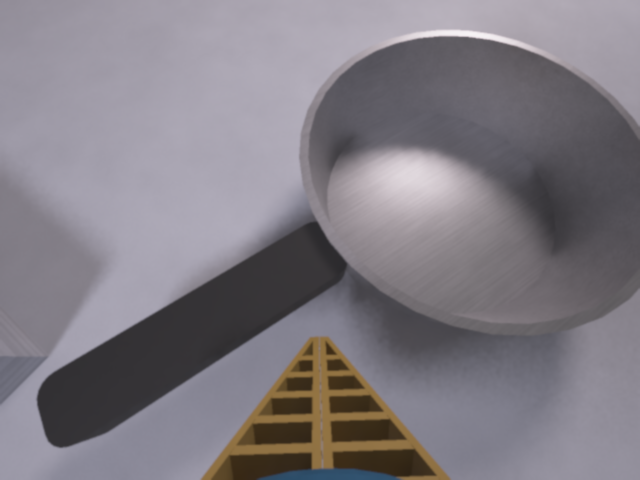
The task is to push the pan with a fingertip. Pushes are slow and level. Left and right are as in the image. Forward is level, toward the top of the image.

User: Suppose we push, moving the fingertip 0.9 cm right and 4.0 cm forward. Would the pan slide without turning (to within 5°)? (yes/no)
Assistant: no

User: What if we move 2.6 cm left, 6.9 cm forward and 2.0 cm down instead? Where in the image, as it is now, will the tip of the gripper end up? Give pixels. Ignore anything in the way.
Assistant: [267, 201]

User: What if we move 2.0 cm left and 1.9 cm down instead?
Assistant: [270, 351]
